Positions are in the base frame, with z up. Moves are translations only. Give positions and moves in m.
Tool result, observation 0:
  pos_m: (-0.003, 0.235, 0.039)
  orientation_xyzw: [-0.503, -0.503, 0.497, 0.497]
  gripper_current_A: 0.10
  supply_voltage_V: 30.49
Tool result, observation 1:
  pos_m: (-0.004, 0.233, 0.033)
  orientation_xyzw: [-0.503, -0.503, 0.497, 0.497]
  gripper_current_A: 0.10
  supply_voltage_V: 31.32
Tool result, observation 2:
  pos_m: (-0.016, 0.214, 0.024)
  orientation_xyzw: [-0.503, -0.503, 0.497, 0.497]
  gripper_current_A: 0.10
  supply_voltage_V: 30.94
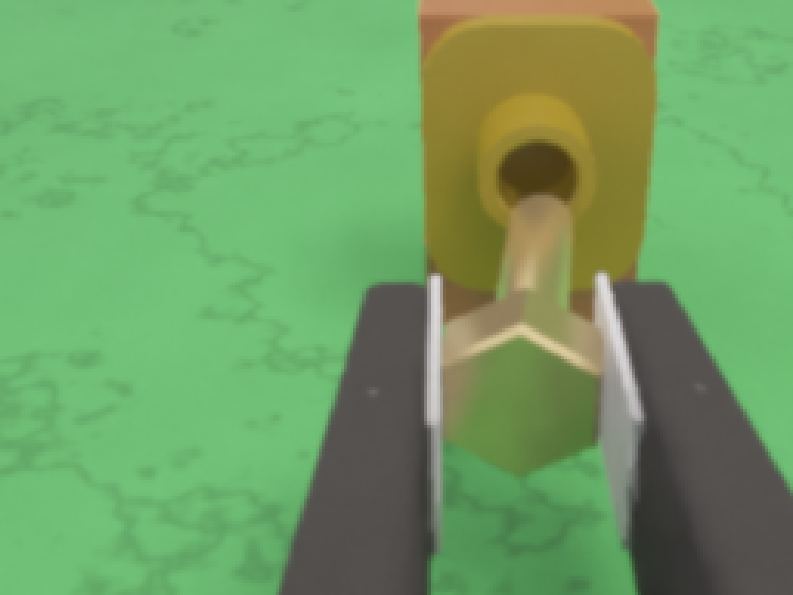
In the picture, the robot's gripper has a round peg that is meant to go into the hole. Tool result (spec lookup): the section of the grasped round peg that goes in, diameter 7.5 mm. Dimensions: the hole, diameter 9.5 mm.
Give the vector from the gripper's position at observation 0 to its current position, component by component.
(-0.013, -0.021, -0.015)

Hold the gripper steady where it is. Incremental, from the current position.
(0.000, 0.000, 0.000)
